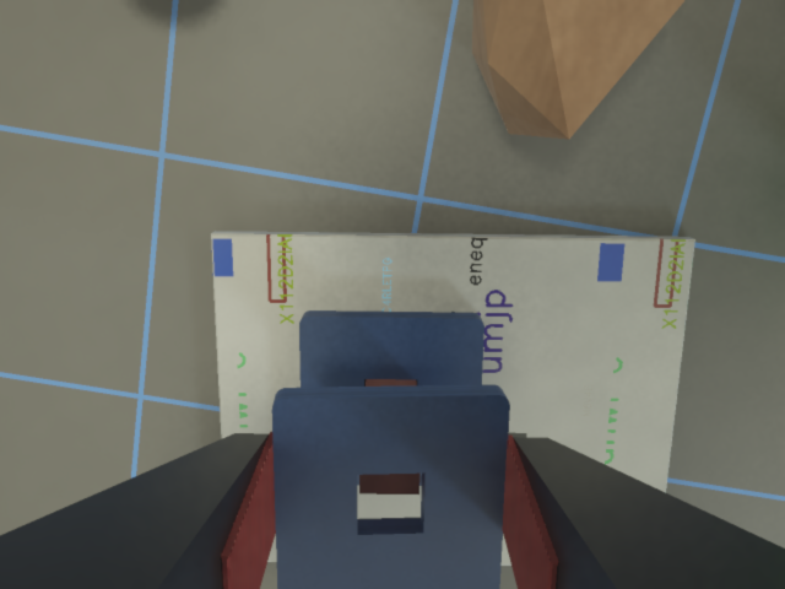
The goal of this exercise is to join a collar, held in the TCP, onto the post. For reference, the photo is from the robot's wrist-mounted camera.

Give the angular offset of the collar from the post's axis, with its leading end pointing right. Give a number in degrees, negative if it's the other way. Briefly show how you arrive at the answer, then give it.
Leading end at (389, 489)
10 mm back along its center line: (393, 521)
If it were straight, that would be at (388, 521)
The difference has a component of 4.6 px right
At about 6.19 px/mm, that's 4.6 / 6.19 = 0.7 mm
Its back end leans asin(0.7 / 10) = 4° that way, so its leading end points left
Final answer: -4
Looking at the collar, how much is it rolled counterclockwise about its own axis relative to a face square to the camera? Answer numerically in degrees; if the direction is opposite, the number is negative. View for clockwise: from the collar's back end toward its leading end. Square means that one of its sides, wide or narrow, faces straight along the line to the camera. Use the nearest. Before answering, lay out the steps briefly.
Across its leading end, its midline runs from (277, 491) to (498, 486)
Square to the camera, that would run from (278, 504) to (498, 474)
So it's rolled about 7° clockwise
Final answer: -7
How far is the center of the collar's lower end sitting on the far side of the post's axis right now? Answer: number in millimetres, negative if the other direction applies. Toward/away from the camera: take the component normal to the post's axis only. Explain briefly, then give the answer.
Leading end at (389, 489), post at (389, 467)
Gap along the axis ≈ 1.6 mm
Pushed straight on, it lands at (389, 484)
Its miss has a component of 17.4 px farther from the camera
Scale that way ≈ 5.11 px/mm
Offset = 17.4 / 5.11 = 3.4 mm
Final answer: 3.4
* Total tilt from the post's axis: 4 degrees
